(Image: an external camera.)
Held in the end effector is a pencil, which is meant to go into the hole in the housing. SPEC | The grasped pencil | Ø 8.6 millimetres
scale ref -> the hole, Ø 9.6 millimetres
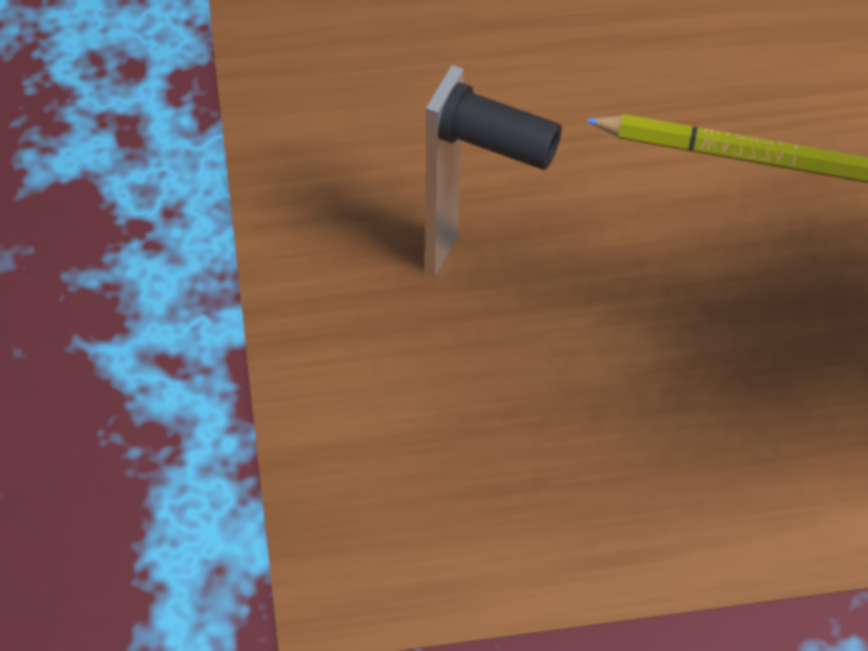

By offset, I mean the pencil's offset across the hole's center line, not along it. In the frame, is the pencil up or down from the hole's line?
It's up from the line in the frame.

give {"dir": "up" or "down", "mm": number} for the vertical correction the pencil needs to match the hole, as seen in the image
{"dir": "down", "mm": 12.1}

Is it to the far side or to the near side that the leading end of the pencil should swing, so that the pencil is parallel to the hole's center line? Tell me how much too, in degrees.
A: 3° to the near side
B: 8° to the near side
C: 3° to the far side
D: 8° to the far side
D

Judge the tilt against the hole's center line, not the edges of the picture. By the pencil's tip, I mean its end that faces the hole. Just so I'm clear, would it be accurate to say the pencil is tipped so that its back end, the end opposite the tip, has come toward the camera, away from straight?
No

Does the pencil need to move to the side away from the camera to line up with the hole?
Yes

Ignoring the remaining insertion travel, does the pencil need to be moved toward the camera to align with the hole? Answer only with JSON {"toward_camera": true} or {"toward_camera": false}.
{"toward_camera": false}

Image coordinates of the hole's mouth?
[552, 147]

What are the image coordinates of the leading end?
[587, 120]

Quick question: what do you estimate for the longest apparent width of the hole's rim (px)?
29 px

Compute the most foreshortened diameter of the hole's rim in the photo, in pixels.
6 px

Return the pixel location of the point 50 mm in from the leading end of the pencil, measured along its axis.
[740, 147]

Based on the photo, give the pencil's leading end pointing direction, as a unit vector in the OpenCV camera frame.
[-0.98, -0.19, 0.10]

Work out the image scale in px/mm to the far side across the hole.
0.6

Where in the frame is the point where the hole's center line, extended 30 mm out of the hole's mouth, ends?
[636, 177]

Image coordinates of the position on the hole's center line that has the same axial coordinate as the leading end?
[583, 158]

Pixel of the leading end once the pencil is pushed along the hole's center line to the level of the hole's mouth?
[555, 109]
